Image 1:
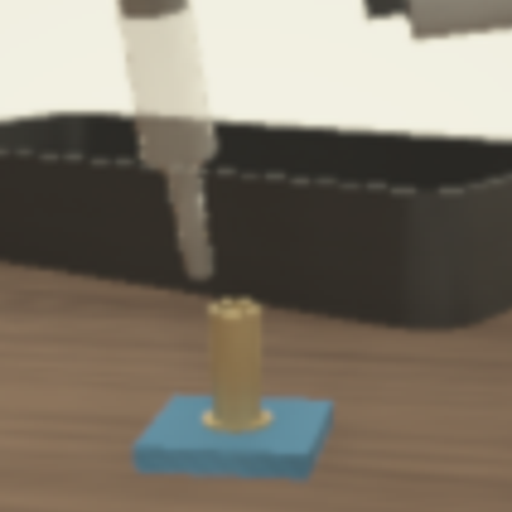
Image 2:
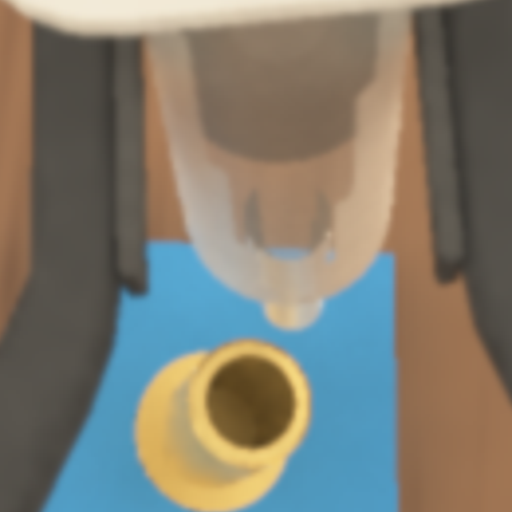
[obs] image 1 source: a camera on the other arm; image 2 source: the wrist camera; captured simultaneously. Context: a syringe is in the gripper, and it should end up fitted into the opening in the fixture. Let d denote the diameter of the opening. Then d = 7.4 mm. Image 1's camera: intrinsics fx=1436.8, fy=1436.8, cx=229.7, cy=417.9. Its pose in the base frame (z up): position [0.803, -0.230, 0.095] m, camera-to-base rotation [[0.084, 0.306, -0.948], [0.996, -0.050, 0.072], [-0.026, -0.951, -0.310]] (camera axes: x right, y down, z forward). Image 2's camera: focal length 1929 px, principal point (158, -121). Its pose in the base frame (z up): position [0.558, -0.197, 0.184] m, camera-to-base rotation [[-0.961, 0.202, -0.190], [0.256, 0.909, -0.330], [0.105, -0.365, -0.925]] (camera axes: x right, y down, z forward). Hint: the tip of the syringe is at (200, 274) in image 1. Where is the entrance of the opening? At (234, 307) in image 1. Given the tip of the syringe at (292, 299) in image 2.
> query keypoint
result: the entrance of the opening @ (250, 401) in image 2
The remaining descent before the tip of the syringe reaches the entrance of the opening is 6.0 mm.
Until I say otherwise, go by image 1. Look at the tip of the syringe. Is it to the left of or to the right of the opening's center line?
left
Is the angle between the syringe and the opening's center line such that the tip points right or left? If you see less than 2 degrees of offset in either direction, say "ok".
right
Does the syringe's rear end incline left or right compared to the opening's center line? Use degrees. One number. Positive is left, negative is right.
7
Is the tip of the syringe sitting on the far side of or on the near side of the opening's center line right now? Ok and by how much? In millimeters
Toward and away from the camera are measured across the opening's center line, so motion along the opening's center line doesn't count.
far side, 3.8 mm
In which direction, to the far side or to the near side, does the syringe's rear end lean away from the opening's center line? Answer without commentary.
near side
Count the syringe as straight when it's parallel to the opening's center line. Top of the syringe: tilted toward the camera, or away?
Toward
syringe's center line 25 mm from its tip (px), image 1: (179, 151)
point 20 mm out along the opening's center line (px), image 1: (231, 205)
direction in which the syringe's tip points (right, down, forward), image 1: [0.15, 0.88, 0.46]
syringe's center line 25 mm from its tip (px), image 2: (286, 201)
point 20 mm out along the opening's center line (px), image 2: (294, 368)
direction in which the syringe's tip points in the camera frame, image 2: [0.08, 0.45, 0.89]
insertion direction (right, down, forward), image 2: [-0.11, 0.37, 0.92]
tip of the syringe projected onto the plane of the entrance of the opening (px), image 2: (279, 311)
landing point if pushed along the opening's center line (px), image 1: (201, 303)
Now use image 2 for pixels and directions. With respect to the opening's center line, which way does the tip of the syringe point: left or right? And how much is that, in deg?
right, 10 degrees
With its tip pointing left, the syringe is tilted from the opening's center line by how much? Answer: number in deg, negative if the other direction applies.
-10
